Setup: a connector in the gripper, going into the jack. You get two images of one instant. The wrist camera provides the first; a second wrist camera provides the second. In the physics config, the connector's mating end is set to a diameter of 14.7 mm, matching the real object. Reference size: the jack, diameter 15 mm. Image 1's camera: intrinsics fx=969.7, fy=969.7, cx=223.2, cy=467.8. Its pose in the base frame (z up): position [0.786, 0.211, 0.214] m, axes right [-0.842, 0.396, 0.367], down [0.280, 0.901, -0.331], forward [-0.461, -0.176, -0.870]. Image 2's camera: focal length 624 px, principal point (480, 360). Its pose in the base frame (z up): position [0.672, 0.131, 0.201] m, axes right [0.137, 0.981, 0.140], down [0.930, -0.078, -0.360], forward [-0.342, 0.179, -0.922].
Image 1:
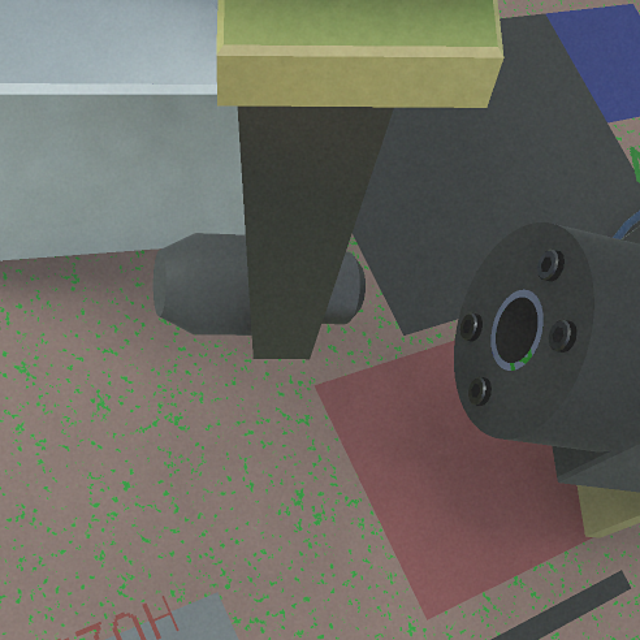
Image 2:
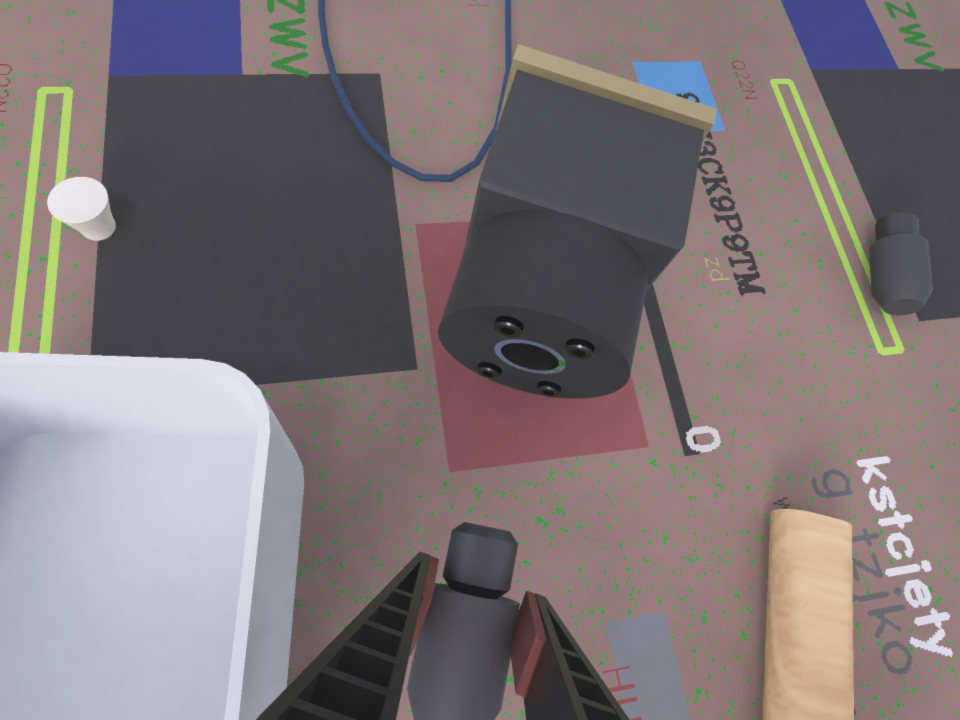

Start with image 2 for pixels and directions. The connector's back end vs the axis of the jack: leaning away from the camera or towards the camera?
Away

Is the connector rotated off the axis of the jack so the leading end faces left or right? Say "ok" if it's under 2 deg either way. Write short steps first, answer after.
Leading end at (486, 526)
30 mm back along its center line: (458, 674)
If it were straight, that would be at (447, 675)
The difference has a component of 10.3 px right
At about 4.97 px/mm, that's 10.3 / 4.97 = 2.1 mm
Its back end leans asin(2.1 / 30) = 4° that way, so its leading end points left
So: Left

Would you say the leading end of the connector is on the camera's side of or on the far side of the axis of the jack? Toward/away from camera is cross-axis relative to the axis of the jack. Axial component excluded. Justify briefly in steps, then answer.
Image 2: leading end at (486, 526), jack at (529, 357)
Image 1: leading end at (355, 288), jack at (516, 330)
Let g be the gap along the axis, d the offset away from image 2's camera, and s the offset to the right in image 2
s ≈ 0.4 mm
In image 2 it looks 38.0 mm out along the axis: 0.91 g + 0.41 d = 38.0
In image 1 it looks -2.5 mm across the axis (down is positive): 0.64 d + 0.77 s = -2.5
Solving: g = 43.7 mm, d = -4.4 mm
So: Camera's side
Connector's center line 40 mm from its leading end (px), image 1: (165, 283)
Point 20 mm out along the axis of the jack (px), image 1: (441, 316)
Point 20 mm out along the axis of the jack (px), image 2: (510, 431)
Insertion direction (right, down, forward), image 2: [0.26, -0.88, 0.39]
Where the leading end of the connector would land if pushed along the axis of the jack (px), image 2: (533, 350)
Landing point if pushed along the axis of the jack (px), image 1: (528, 321)

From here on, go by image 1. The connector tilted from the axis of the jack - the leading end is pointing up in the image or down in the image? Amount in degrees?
Up, 8 deg

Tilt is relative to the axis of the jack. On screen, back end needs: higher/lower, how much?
Higher, 8°
